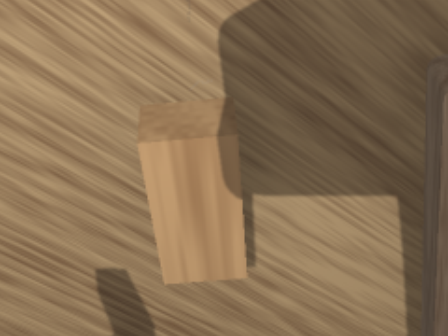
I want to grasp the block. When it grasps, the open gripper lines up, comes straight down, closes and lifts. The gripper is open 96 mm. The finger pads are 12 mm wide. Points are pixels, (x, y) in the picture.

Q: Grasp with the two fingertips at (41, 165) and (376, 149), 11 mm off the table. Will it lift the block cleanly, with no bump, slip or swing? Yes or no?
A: Yes
